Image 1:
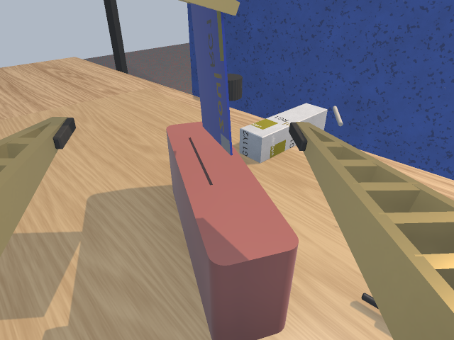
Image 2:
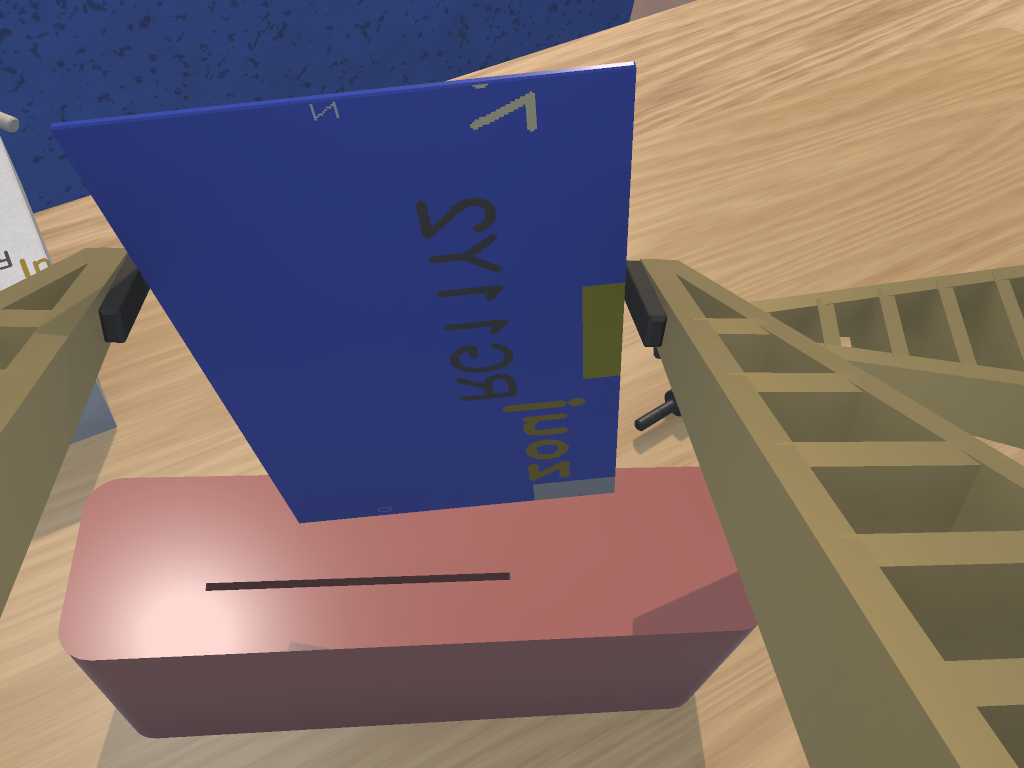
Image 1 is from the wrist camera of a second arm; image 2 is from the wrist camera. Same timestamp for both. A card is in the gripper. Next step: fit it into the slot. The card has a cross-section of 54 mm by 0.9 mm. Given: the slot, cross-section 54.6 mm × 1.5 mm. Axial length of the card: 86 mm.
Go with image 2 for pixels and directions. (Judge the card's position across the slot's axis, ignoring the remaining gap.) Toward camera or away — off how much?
5.9 mm away from the camera.
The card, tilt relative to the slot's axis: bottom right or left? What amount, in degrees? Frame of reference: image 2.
right, 10°
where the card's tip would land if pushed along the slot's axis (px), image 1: [215, 171]
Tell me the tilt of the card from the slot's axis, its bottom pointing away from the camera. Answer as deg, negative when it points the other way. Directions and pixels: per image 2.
+1
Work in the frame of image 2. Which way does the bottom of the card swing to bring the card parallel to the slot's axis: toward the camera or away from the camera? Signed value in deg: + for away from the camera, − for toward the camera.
-1
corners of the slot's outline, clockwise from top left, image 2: [211, 583], [505, 572], [505, 579], [210, 590]
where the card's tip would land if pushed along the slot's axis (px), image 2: [450, 552]
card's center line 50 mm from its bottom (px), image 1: [205, 24]
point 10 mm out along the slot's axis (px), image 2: [359, 558]
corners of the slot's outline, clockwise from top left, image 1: [188, 138], [190, 138], [212, 183], [209, 184]
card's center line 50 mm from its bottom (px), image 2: [407, 330]
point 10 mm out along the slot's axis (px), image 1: [198, 141]
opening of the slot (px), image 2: [361, 581]
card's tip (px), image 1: [215, 138]
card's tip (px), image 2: [456, 506]
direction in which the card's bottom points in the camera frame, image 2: [0.07, 0.55, 0.83]
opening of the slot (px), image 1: [198, 158]
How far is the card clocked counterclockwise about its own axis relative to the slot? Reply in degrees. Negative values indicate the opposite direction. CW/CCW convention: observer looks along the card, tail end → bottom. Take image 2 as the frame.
-1
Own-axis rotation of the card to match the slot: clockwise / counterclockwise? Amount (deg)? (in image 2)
counterclockwise, 1°
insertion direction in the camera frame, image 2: [-0.11, 0.57, 0.81]
